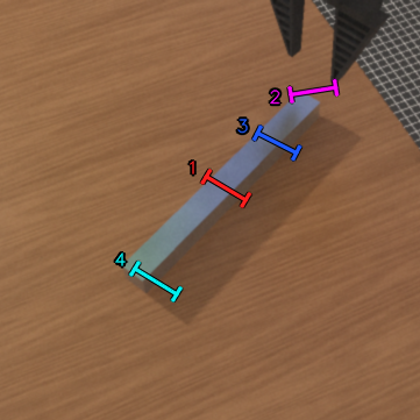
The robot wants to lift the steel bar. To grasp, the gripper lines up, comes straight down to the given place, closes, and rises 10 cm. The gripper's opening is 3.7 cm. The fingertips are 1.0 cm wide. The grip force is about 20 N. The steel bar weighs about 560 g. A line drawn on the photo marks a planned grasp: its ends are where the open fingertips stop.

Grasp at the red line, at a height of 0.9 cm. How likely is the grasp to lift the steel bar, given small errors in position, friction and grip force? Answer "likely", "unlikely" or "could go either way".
likely
